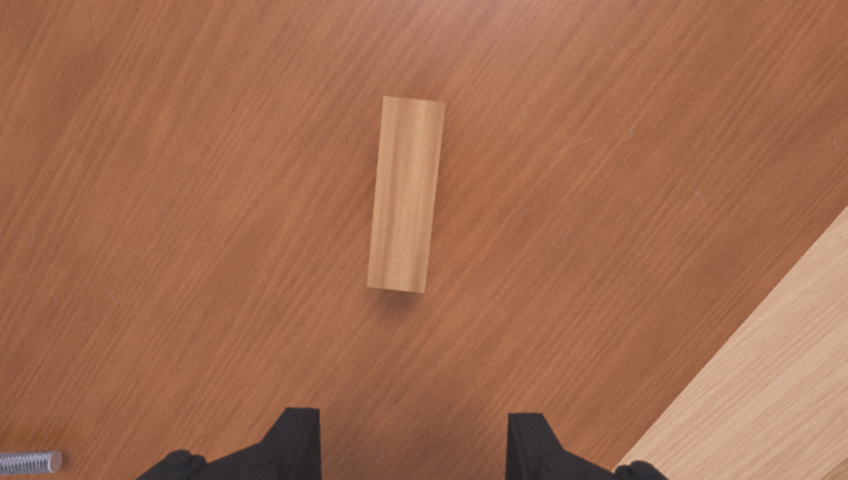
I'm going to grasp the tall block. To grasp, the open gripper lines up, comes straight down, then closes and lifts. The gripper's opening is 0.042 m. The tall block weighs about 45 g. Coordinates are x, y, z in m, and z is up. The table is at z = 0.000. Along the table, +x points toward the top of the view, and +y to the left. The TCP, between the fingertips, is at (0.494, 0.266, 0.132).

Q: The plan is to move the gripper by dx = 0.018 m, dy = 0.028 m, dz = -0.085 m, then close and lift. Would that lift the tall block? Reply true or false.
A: false

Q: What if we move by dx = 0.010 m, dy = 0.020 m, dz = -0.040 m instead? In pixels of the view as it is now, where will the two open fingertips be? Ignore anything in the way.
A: (275, 340) and (420, 343)

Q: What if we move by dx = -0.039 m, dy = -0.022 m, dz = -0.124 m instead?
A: (426, 368) and (521, 370)
